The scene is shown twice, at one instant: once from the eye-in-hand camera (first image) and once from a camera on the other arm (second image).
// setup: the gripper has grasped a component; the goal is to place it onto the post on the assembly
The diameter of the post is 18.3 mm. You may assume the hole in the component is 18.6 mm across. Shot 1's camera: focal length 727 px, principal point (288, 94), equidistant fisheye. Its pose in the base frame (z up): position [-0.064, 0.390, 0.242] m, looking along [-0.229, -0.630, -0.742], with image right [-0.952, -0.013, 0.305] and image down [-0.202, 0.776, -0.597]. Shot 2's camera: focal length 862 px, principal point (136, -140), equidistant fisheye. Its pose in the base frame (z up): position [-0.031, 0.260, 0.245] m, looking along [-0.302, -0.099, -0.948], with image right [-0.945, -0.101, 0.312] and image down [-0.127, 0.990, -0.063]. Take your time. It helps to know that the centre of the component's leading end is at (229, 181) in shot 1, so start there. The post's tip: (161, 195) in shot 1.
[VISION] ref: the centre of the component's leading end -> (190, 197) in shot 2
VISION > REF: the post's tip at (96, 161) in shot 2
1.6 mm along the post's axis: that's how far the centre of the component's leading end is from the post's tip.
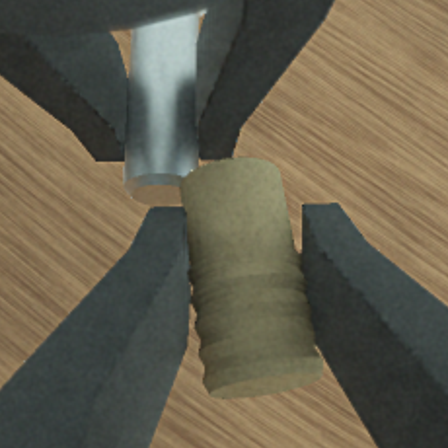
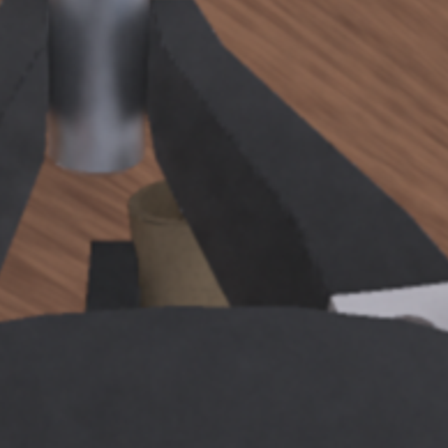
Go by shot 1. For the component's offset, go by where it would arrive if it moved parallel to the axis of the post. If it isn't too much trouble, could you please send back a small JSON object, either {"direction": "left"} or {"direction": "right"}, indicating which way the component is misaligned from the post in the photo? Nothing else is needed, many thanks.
{"direction": "right"}

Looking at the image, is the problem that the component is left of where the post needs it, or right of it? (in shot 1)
It's right of it.

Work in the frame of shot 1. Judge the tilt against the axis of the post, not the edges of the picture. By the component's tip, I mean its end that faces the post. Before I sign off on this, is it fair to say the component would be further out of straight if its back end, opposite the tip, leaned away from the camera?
No

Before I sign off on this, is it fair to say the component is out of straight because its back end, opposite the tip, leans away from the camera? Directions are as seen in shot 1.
No

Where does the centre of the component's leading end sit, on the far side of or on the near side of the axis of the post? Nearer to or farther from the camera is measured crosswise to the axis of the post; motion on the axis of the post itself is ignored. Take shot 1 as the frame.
Near side

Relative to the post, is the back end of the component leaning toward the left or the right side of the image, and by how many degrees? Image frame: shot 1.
Toward the right side, 7 degrees

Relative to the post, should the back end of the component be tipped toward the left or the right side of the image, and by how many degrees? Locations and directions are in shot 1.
Toward the left side, 7 degrees
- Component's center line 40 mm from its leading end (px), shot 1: (260, 355)
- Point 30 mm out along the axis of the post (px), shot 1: (160, 318)
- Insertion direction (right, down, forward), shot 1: [-0.06, -0.87, 0.49]
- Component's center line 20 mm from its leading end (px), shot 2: (198, 291)
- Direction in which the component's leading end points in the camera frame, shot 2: [-0.10, -1.00, -0.02]
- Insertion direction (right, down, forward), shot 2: [0.03, -1.00, -0.07]
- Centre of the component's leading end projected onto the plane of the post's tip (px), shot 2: (191, 189)
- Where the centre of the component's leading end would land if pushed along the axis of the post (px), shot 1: (229, 174)
